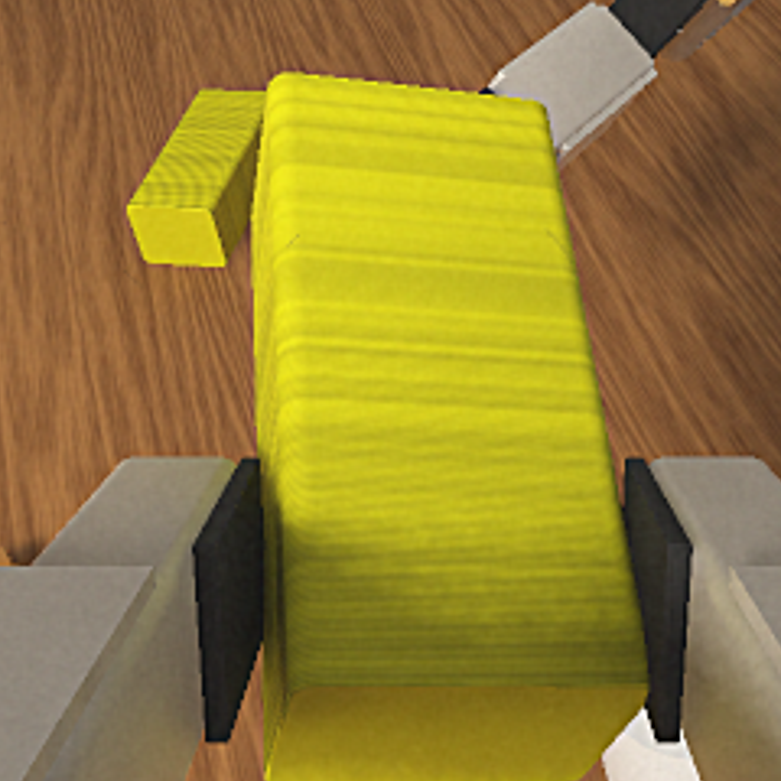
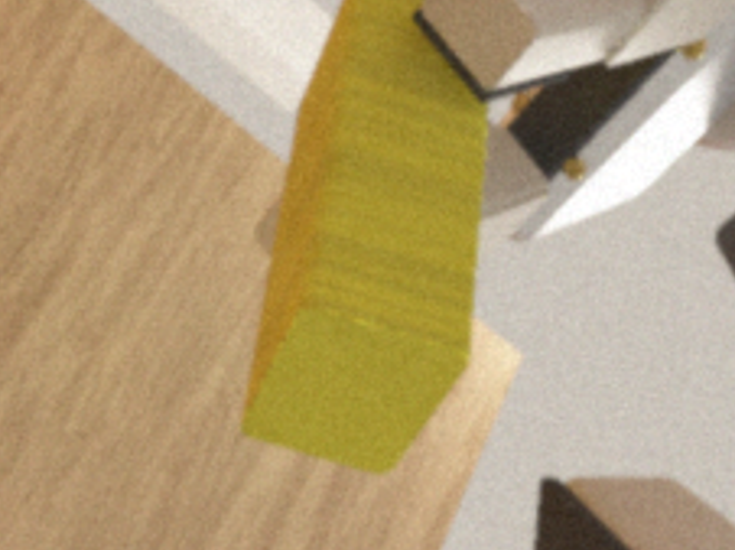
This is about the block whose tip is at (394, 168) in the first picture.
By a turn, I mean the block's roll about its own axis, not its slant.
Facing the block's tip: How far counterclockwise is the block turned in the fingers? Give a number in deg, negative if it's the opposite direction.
12
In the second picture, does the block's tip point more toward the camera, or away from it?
Toward
